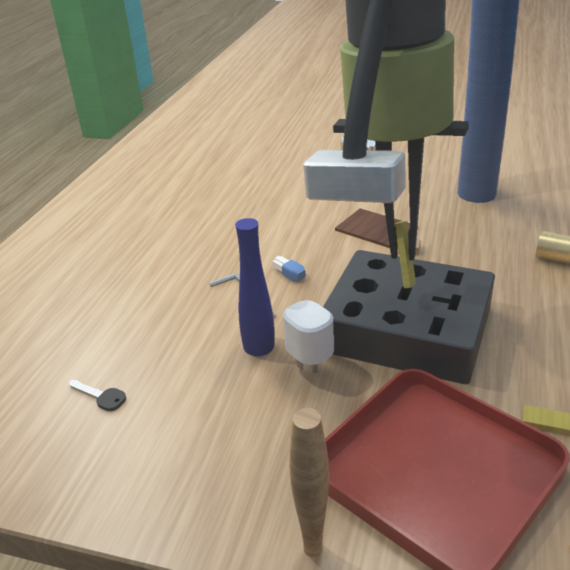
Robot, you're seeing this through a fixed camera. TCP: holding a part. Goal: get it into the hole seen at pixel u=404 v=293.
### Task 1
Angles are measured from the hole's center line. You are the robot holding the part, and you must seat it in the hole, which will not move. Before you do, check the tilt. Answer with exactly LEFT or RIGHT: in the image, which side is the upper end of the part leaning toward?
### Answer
LEFT
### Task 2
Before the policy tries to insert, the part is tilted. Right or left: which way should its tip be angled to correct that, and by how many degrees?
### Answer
Left, 11.4 degrees
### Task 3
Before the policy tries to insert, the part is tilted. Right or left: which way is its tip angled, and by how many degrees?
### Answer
Right, 11.4 degrees
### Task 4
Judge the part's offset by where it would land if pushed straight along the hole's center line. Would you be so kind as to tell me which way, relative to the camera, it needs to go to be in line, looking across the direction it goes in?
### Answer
Away from the camera
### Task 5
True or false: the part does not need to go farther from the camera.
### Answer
False
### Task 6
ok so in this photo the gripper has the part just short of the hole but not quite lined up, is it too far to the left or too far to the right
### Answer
too far to the right
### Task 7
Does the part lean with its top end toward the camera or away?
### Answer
away
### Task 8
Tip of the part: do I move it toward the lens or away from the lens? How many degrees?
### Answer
Away from the lens, 27.0°
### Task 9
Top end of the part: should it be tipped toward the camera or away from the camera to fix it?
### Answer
toward
